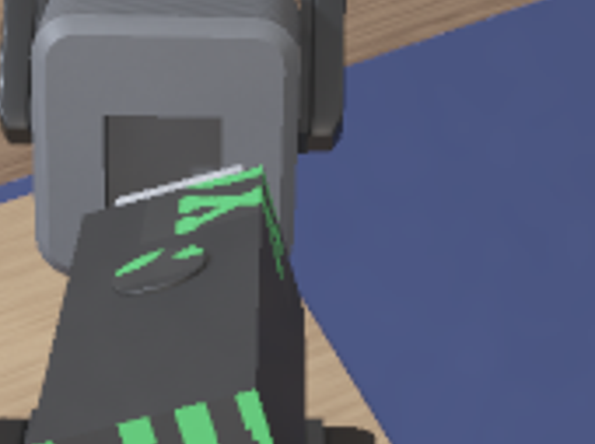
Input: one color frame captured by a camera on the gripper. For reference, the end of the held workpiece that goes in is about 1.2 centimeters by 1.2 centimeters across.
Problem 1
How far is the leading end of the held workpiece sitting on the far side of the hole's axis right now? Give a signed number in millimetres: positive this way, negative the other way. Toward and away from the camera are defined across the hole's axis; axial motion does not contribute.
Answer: -3.5

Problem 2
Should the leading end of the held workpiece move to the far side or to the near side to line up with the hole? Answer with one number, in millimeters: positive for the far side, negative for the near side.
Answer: 3.5

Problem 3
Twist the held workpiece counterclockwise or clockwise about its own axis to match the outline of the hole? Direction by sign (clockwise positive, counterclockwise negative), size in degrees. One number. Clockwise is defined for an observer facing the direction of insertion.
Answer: 17

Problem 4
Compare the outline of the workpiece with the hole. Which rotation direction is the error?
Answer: Counterclockwise

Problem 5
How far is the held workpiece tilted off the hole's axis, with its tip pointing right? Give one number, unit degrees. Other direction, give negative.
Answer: 0

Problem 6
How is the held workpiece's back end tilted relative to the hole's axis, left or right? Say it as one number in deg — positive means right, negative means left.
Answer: 0

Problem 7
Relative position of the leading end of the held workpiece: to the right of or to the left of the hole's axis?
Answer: right

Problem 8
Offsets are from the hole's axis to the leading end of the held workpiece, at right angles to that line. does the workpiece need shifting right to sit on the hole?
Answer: no

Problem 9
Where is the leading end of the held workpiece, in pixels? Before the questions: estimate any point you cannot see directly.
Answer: (197, 239)

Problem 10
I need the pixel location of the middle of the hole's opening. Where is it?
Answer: (162, 173)

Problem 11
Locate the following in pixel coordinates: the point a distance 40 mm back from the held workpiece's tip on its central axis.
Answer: (178, 428)

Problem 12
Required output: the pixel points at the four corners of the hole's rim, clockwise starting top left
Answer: (103, 115), (222, 117), (220, 230), (104, 227)

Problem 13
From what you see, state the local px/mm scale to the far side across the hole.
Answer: 9.2

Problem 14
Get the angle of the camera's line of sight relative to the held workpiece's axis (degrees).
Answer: 21 deg

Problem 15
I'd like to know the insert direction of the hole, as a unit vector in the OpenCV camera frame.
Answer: [0.05, -0.49, 0.87]

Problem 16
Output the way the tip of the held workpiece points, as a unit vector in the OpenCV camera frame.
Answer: [0.05, -0.49, 0.87]

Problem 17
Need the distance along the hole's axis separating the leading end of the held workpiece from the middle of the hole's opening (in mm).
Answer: 27.1 mm

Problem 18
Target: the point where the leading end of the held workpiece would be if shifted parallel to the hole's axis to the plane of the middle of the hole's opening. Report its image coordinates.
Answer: (206, 146)

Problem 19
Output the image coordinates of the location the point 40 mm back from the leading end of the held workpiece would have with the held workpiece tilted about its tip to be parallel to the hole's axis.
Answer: (178, 428)

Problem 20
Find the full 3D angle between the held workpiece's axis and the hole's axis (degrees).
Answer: 0 deg
